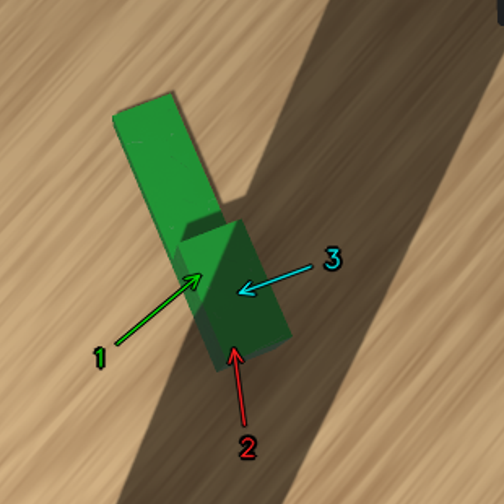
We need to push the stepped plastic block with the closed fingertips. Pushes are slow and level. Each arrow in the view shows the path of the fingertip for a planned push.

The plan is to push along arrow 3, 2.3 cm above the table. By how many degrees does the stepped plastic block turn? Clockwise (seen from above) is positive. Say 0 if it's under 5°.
14
